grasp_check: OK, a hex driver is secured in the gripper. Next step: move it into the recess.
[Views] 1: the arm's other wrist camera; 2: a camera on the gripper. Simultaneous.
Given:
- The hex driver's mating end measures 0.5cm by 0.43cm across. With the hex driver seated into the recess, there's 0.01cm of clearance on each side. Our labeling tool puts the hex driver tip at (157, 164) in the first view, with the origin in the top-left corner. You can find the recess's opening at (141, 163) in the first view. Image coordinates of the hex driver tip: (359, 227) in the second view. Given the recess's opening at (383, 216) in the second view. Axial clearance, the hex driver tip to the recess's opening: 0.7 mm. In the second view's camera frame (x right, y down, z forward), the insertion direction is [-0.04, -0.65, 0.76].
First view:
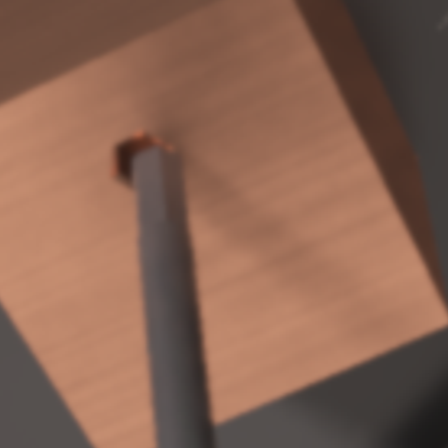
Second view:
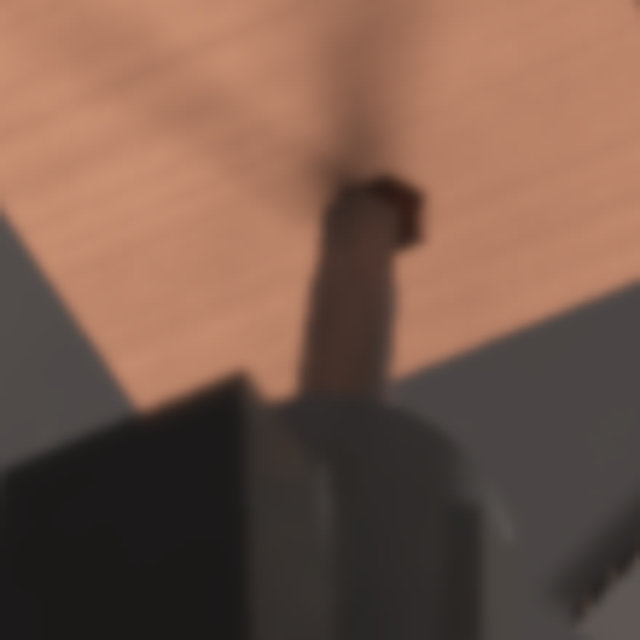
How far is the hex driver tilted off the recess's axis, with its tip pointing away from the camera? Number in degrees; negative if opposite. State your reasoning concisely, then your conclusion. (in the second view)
If it were straight, the hex driver would be seen about 35° from end-on
It's seen about 21° from end-on
Its rear end leans 35 - 21 = 14° closer to the camera, so its tip points farther from the camera
Answer: +14
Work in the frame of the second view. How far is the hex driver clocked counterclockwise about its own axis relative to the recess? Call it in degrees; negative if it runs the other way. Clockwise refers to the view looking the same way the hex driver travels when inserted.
0
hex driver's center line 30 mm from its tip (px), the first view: (182, 409)
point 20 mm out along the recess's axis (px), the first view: (141, 273)
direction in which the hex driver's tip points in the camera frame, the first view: [-0.10, -0.82, 0.57]
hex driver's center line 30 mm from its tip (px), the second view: (338, 442)
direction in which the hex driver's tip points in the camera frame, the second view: [0.02, -0.44, 0.90]
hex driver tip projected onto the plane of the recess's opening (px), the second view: (359, 220)
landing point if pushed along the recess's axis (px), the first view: (157, 160)
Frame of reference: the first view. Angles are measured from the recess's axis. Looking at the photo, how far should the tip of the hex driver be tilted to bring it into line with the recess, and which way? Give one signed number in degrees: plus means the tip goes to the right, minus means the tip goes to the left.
4°
